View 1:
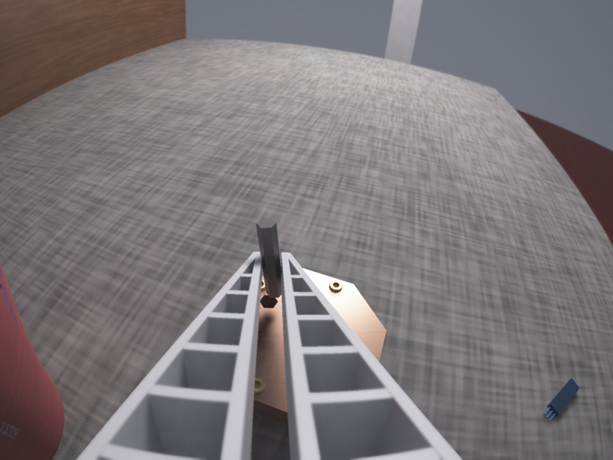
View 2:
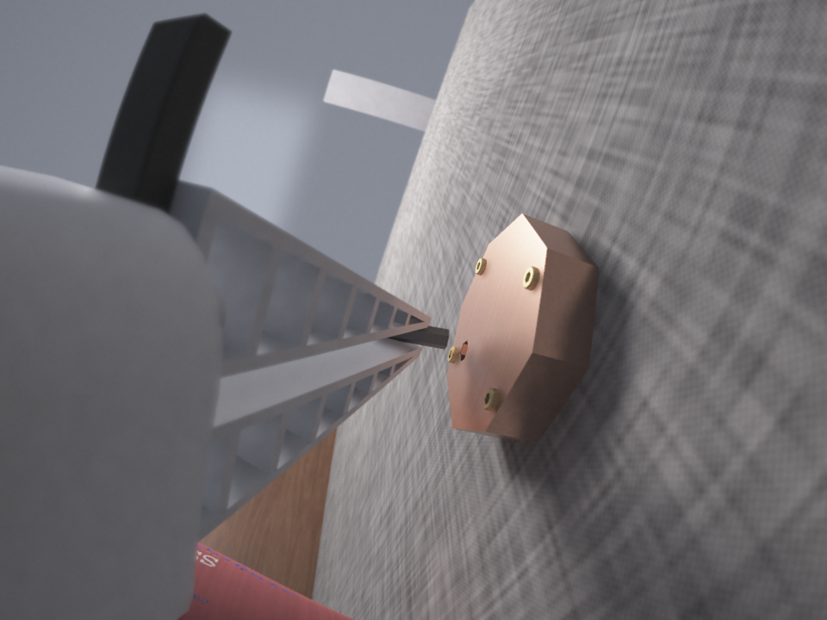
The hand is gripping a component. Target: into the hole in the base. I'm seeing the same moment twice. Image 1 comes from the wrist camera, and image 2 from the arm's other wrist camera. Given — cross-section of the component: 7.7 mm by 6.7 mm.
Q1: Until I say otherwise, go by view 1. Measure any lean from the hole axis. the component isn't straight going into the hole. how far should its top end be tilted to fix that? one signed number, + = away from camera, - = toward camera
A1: -5.9°
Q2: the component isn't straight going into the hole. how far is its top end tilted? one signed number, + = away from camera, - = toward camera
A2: +5.9°
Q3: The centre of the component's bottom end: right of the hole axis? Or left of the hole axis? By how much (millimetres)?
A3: Right, 2.7 mm
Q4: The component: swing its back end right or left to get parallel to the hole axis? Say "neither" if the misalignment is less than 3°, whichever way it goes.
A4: Right
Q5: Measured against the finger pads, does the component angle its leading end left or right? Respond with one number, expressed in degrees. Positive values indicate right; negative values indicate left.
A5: 6.3
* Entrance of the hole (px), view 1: [268, 301]
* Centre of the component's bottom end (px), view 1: [274, 292]
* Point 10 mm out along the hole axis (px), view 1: [268, 288]
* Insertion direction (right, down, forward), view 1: [-0.08, 0.76, 0.65]
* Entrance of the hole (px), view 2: [463, 351]
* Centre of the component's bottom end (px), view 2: [447, 339]
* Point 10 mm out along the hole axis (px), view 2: [439, 344]
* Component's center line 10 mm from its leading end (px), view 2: [420, 334]
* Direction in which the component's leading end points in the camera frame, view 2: [0.98, 0.18, 0.04]
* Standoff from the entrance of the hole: 7.8 mm
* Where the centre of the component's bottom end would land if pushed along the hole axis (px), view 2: [466, 344]
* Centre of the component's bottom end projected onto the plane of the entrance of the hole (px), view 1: [274, 302]
